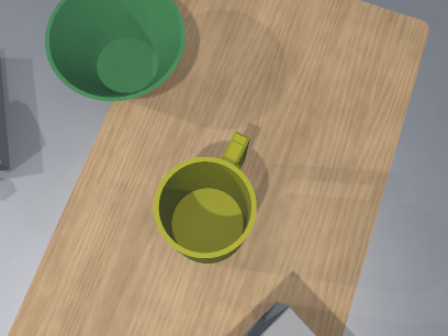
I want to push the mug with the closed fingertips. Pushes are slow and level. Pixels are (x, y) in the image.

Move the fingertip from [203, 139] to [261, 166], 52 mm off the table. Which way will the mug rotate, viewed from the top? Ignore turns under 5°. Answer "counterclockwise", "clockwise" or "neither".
clockwise
